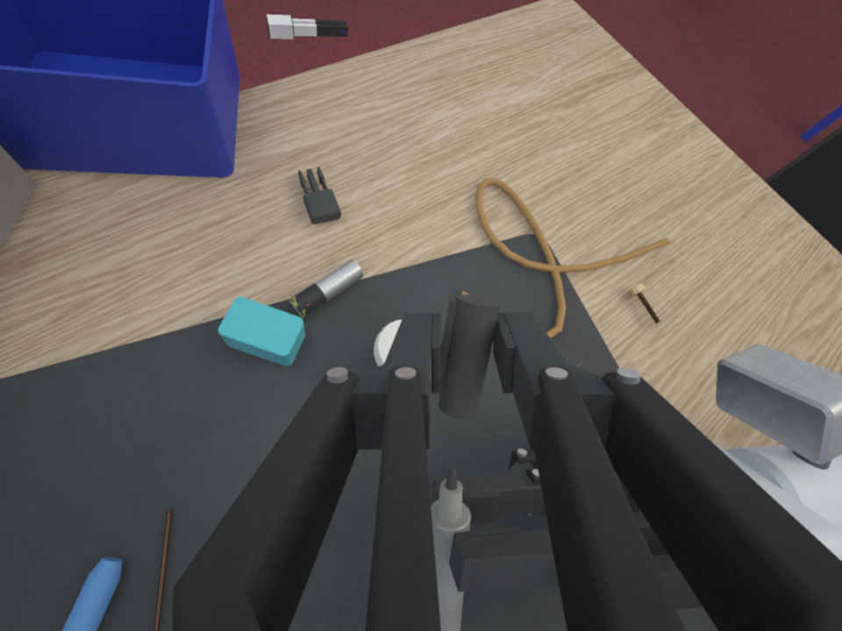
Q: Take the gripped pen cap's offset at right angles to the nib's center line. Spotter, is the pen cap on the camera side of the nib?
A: Yes

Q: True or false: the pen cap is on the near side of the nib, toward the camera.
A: True

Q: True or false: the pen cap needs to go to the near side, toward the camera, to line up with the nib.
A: False

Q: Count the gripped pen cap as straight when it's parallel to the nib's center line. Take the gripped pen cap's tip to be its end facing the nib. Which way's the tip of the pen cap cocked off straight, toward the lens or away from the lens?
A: Toward

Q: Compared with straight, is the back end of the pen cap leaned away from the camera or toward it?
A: Away from the camera

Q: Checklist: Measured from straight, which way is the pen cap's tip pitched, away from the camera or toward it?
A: The tip is pitched 4° toward the camera.

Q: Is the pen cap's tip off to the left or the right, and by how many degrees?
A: The left, 6°
